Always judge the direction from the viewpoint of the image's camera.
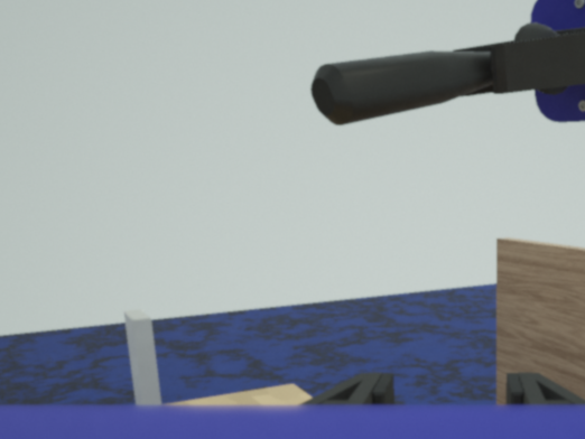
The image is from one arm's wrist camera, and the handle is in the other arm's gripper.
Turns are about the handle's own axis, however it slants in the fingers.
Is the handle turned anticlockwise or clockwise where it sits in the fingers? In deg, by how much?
20 degrees anticlockwise
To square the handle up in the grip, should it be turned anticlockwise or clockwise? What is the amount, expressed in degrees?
20 degrees clockwise
